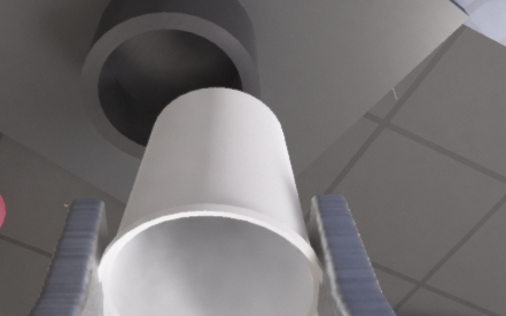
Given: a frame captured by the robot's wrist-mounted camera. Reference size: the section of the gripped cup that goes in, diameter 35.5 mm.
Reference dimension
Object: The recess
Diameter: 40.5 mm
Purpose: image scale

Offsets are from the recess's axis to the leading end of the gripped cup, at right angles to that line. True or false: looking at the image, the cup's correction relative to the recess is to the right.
False
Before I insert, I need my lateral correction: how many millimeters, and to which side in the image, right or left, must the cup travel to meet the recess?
14 mm, left
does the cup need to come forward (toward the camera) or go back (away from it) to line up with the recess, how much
forward, 7 mm
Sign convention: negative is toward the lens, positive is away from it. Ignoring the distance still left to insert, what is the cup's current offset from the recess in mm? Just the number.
7
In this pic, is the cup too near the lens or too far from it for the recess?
Too far
